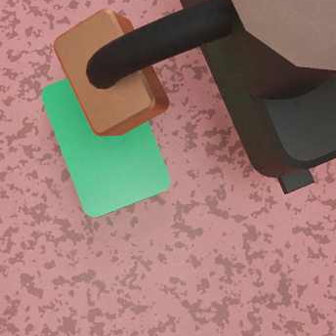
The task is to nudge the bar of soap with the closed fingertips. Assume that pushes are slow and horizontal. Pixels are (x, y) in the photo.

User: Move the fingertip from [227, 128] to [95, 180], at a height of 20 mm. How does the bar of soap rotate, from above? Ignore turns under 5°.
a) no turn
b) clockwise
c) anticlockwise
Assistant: b
